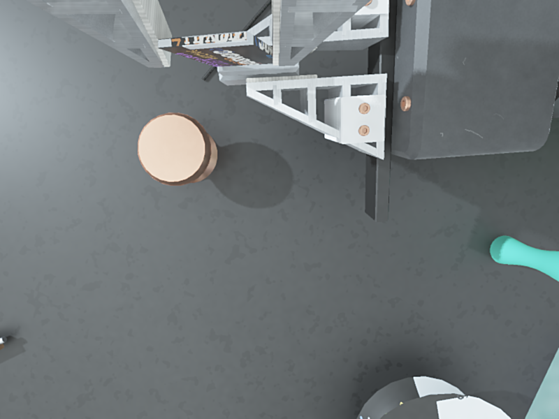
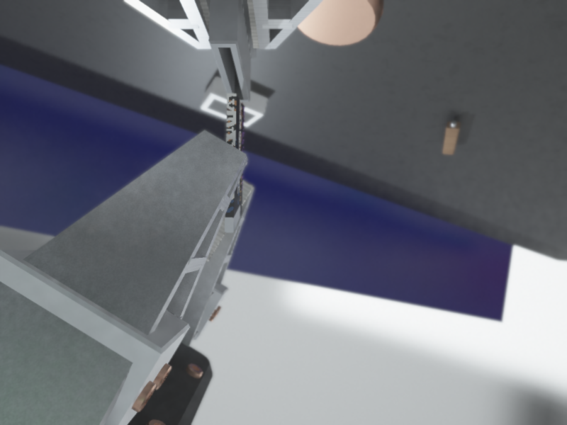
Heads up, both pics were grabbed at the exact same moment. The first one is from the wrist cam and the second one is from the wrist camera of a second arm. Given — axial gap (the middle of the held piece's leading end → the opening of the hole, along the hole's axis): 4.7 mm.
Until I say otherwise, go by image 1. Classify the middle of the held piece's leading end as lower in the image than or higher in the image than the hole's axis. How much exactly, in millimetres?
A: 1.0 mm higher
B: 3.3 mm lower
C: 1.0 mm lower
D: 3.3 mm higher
C
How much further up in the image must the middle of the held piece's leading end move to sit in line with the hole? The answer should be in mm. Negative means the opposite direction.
1.0
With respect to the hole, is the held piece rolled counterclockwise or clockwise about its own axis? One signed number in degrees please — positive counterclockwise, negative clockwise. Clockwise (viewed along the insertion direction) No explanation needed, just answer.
-2
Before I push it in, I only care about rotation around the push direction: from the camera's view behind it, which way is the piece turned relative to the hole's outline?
Clockwise
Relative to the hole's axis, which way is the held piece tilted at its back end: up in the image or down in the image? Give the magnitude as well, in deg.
up, 1 degree
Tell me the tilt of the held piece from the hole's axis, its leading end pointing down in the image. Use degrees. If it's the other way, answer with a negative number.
1
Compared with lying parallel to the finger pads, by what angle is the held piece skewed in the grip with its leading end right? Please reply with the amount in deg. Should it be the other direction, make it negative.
18
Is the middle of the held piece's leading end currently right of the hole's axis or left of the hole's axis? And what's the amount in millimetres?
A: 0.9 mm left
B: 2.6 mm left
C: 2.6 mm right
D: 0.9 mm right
B
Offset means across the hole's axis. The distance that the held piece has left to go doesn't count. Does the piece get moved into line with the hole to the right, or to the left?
right
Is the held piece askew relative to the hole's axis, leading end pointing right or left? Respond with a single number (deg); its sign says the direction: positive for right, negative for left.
19
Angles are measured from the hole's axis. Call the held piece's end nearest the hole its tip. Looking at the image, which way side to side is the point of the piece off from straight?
Right
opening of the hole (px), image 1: [257, 60]
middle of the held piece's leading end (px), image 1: [249, 61]
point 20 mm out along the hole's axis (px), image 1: [256, 50]
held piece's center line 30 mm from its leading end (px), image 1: [204, 41]
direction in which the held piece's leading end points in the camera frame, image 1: [0.29, -0.24, 0.93]
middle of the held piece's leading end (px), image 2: [237, 100]
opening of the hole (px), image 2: [232, 77]
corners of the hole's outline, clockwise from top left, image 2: [218, 47], [230, 47], [243, 99], [234, 99]
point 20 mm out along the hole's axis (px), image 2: [230, 154]
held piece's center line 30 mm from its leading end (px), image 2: [234, 214]
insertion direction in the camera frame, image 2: [0.01, -0.99, 0.14]
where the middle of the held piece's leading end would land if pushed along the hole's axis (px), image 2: [237, 82]
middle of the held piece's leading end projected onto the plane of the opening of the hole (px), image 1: [250, 63]
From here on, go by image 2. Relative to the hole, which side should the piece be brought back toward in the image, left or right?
Left
